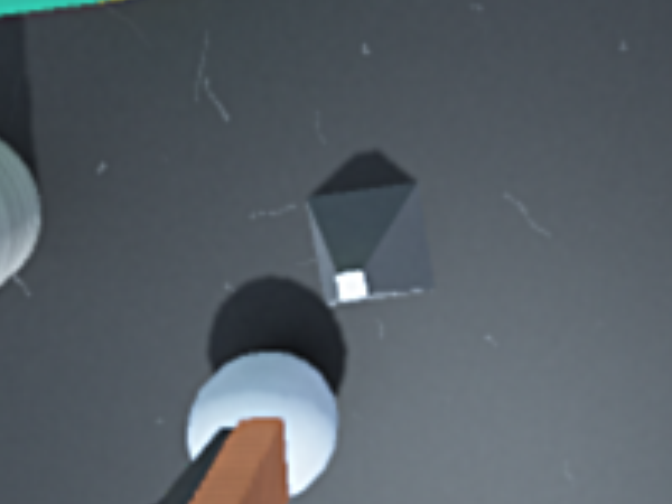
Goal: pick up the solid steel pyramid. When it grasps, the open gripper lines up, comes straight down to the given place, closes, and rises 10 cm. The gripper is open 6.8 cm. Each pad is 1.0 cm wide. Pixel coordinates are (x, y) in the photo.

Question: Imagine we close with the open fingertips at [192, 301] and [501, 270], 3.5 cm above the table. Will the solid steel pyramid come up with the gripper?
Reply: No.
